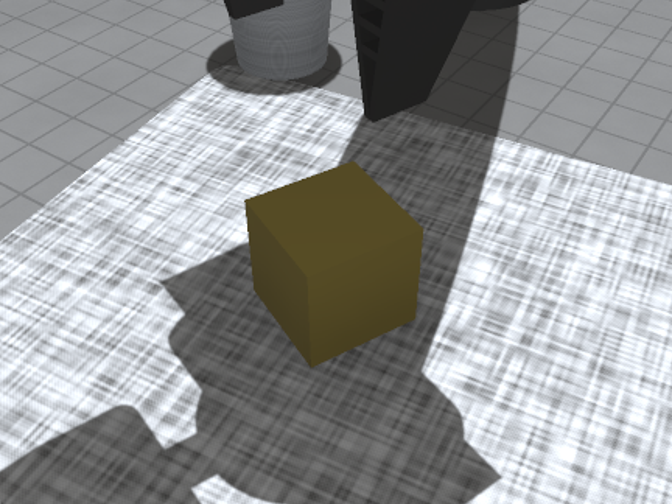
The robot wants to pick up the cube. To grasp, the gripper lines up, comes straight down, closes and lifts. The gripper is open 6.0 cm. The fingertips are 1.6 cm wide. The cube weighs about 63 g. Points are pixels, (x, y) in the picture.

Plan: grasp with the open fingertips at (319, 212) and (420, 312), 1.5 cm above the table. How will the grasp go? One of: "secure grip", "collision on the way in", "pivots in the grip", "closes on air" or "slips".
secure grip
